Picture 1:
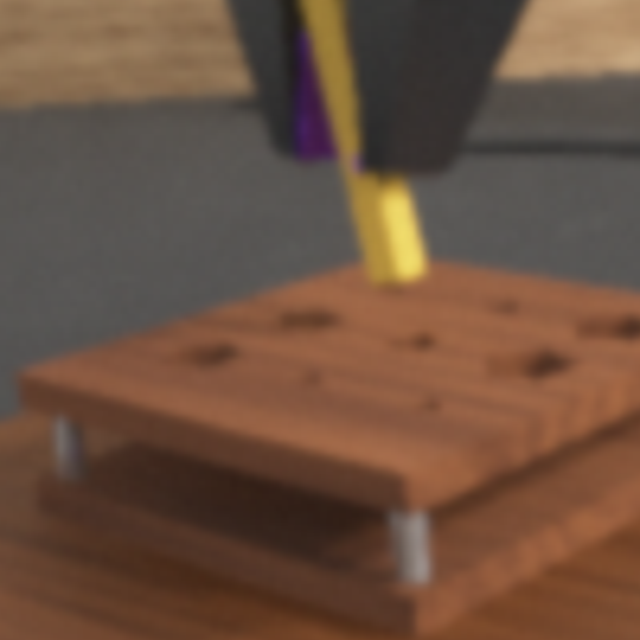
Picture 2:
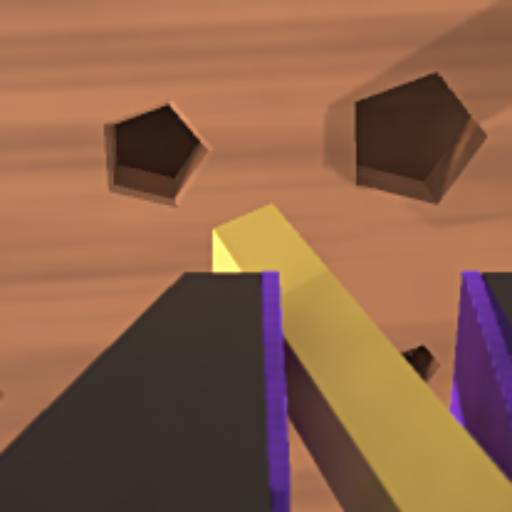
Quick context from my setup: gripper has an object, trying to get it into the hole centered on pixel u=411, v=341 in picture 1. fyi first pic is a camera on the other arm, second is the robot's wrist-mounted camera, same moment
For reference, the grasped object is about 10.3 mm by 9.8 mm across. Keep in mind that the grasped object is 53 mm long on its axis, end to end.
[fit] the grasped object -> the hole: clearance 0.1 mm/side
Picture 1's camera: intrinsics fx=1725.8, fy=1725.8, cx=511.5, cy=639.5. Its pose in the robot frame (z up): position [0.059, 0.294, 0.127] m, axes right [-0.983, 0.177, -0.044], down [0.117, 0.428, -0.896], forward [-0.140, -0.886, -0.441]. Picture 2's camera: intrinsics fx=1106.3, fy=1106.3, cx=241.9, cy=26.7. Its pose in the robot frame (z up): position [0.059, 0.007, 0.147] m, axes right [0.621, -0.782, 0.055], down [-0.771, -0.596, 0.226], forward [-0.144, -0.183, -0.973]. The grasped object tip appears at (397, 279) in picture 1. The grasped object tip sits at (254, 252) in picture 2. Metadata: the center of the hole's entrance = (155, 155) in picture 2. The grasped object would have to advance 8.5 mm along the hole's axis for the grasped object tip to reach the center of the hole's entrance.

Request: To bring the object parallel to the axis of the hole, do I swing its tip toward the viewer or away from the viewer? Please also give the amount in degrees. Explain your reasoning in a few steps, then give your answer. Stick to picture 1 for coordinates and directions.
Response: If it were straight, the object would be seen about 76° from end-on
It's seen about 85° from end-on
Its tail end leans 85 - 76 = 9° away from the viewer, so its tip points toward the viewer
So: Away, 9°
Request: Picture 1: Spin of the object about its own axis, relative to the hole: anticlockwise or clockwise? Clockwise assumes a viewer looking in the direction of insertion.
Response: Clockwise
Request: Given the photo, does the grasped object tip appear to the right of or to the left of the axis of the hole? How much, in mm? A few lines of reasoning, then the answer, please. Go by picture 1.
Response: Tip at (397, 279), hole at (411, 341)
Gap along the axis ≈ 8.5 mm
Pushed straight in, it lands at (401, 324)
Its miss has a component of 9.0 px to the left
Scale that way ≈ 5.34 px/mm
Offset = 9.0 / 5.34 = 1.7 mm
So: Left, 1.7 mm
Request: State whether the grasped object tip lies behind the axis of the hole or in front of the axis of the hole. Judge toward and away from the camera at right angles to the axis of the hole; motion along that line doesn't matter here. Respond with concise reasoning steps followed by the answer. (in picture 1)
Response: Picture 1: tip at (397, 279), hole at (411, 341)
Picture 2: tip at (254, 252), hole at (155, 155)
Let g be the gap along the axis, d the offset away from picture 1's camera, and s the offset to the right in picture 1
s ≈ -1.7 mm
In picture 1 it looks 11.5 mm out along the axis: 0.96 g + 0.28 d = 11.5
In picture 2 it looks 10.4 mm across the axis (right is positive): 0.77 d - 0.64 s = 10.4
Solving: g = 8.5 mm, d = 12.1 mm
So: Behind
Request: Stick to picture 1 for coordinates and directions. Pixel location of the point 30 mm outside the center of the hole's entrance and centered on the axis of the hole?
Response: (399, 176)
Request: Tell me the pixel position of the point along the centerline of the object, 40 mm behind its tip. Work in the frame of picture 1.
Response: (345, 61)
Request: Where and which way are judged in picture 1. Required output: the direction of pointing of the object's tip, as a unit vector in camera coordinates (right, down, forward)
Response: [0.22, 0.93, 0.30]
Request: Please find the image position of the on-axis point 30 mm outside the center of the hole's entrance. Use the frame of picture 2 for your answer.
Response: (146, 285)
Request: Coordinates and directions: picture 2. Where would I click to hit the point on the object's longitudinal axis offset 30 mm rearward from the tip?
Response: (371, 414)
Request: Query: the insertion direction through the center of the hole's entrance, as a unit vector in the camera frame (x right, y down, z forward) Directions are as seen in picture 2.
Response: [-0.06, -0.23, 0.97]
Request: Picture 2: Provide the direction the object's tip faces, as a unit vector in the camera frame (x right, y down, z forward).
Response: [-0.28, -0.21, 0.94]
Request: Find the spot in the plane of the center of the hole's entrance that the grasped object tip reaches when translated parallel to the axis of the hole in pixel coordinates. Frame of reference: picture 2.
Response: (249, 218)
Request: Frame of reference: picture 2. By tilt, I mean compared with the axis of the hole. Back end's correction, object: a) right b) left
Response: b
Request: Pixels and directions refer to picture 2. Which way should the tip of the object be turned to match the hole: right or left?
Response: Right
